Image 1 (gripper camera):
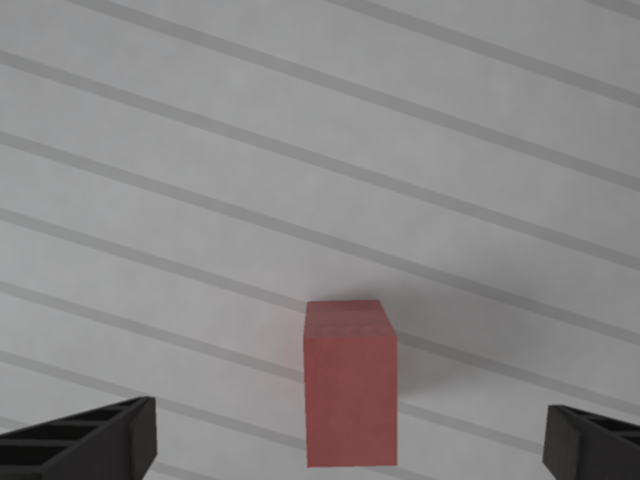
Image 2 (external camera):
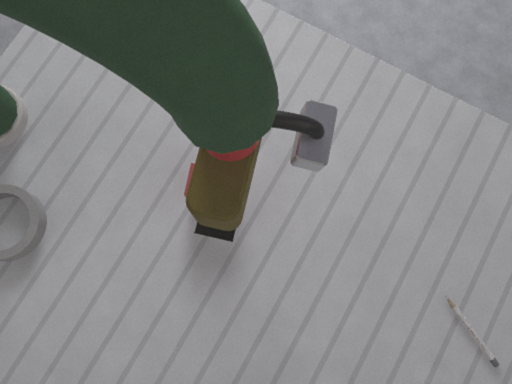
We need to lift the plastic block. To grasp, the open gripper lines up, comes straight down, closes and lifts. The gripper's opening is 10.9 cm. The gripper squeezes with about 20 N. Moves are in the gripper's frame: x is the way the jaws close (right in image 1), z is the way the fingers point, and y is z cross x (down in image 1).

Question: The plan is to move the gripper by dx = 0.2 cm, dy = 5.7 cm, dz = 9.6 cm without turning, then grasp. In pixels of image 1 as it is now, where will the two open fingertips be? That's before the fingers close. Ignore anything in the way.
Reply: (235, 418) and (440, 423)

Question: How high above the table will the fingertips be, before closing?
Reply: 3.1 cm

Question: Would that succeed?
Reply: Yes

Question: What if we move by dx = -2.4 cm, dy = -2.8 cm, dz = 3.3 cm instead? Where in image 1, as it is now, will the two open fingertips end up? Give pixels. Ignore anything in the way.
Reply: (121, 294) and (433, 300)

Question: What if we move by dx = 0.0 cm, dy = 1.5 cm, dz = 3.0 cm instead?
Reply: (190, 416) and (496, 422)

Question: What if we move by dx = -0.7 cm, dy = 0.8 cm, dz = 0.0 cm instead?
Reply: (134, 452) and (518, 460)
